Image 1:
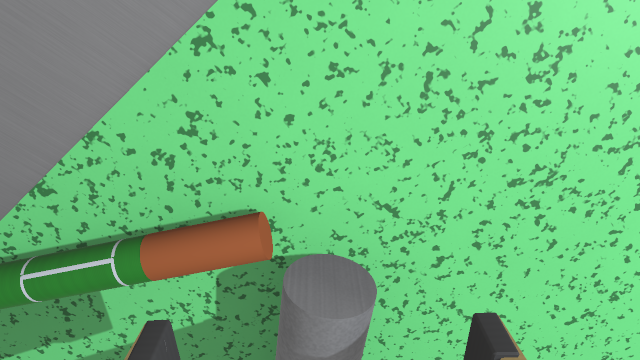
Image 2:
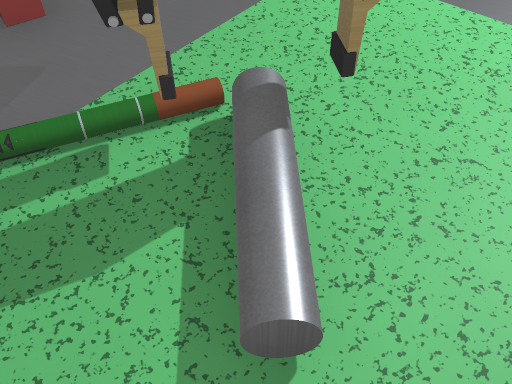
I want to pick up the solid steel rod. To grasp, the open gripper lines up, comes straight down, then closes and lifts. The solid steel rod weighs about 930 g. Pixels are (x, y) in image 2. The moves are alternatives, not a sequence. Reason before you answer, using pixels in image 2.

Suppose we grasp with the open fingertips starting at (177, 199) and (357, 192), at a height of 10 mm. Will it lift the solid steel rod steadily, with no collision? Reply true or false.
Way in: clear.
The fingers overlap it by 22 mm from their tips.
Width at the pads: 31 mm
Once gripped, the pads press on it head-on.
Weight: about 930 g
Center of mass: (267, 188), 1 mm horizontally from the middle of where it's gripped
The pads can hold that.
Answer: true

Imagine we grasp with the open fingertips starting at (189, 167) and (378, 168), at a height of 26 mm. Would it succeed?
Way in: clear.
The fingers overlap it by 6 mm from their tips.
They meet a corner or a slope.
That's too steep for friction to hold.
Answer: No.

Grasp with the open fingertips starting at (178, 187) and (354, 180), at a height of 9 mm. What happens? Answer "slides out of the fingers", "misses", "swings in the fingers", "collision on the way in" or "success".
Way in: clear.
The fingers overlap it by 22 mm from their tips.
Width at the pads: 31 mm
Once gripped, the pads press on it head-on.
Weight: about 930 g
Center of mass: (267, 188), 9 mm horizontally from the middle of where it's gripped
The pads can hold that.
Answer: success
